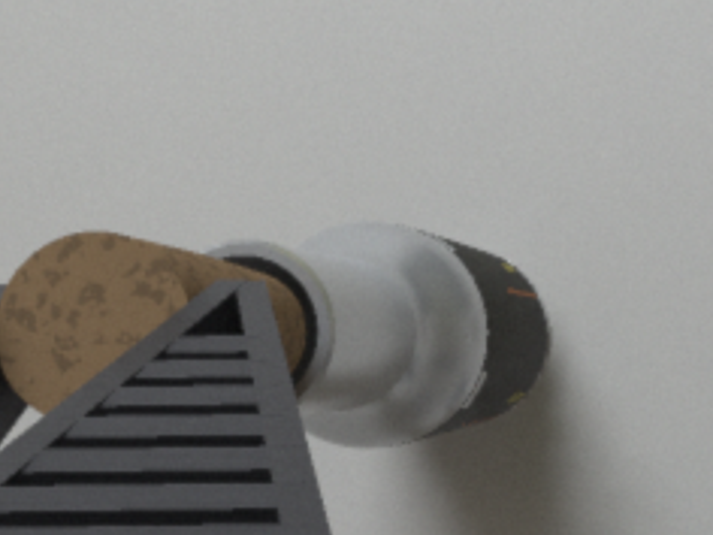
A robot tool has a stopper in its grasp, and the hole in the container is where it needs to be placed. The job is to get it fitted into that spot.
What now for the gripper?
It's lined up and straight, so slide it straight in.
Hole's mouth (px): (241, 331)
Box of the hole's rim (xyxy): [165, 255, 317, 408]
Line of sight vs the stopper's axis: 21°
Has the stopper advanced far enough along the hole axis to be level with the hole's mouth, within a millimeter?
Yes
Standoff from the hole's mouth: 0.000 m
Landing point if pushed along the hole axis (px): (244, 333)
